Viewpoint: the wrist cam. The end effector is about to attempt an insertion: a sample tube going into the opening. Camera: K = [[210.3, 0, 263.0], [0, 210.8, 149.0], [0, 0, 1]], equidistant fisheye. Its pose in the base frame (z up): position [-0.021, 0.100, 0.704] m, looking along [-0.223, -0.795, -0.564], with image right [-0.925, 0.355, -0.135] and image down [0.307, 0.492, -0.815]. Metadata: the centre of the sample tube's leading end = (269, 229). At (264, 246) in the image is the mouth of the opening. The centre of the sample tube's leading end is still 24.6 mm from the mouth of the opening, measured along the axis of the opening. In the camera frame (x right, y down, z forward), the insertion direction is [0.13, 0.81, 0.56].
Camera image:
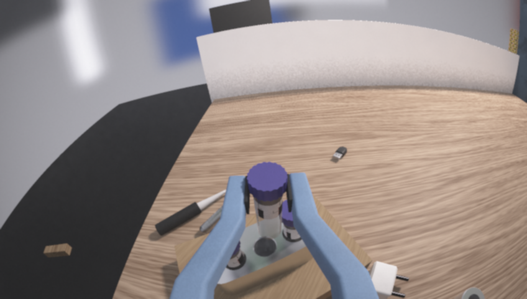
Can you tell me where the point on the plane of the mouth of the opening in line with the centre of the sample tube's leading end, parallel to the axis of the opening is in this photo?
(272, 245)
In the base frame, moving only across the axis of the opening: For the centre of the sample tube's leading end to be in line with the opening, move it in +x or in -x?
+x
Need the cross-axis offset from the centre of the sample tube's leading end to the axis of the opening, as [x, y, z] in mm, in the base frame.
[6.3, -2.4, 0.0]
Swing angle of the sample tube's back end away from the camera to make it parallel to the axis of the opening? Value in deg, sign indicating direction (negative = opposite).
5
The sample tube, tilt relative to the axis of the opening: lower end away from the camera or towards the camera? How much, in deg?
5° away
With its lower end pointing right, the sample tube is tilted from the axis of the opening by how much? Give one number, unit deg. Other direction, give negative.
-4
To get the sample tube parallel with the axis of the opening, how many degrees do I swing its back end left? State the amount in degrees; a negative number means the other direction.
4
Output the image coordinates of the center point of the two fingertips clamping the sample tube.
(267, 181)
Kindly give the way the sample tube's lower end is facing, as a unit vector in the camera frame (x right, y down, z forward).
[0.04, 0.77, 0.63]
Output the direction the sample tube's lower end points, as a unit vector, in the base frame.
[0.06, -0.11, -0.99]
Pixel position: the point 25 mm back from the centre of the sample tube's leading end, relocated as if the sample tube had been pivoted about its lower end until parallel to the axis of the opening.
(265, 209)
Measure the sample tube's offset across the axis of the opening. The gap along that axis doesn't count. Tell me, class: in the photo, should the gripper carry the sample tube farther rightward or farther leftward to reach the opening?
It should carry it farther leftward.
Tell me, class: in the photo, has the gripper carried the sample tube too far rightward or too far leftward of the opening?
It has carried it too far rightward.
